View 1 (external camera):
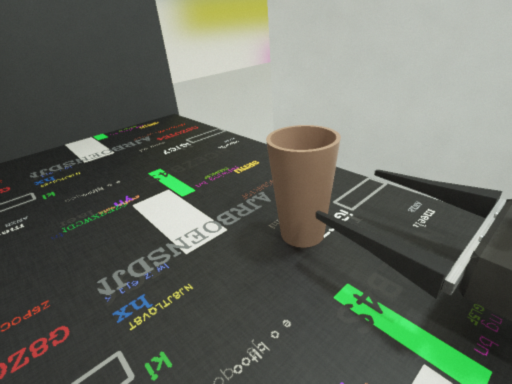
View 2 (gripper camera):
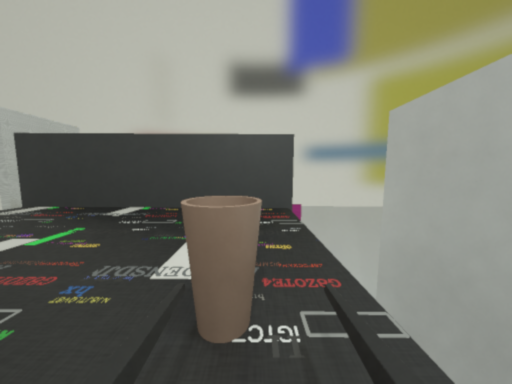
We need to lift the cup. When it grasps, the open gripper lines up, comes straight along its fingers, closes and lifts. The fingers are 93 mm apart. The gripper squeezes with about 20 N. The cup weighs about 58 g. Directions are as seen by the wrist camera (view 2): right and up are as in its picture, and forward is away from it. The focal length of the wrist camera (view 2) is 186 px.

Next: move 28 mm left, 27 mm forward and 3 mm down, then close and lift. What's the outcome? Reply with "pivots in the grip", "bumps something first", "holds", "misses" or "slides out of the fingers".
holds
